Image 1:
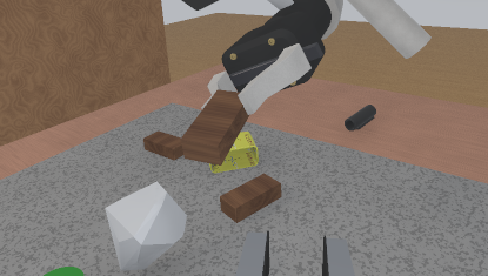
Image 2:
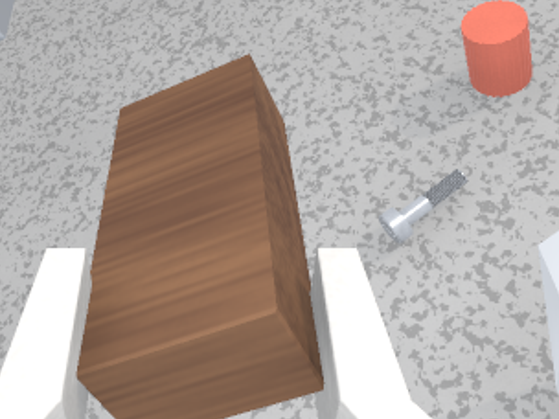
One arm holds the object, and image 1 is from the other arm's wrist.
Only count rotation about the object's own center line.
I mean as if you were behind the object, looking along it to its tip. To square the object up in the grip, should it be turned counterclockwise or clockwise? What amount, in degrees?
Clockwise, 26 deg

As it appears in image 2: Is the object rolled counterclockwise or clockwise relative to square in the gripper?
Counterclockwise

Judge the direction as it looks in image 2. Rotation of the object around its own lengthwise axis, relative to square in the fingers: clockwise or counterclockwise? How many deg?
Counterclockwise, 26 deg

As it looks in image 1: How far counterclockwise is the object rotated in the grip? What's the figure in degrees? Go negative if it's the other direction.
-26

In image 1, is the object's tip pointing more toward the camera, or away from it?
Toward
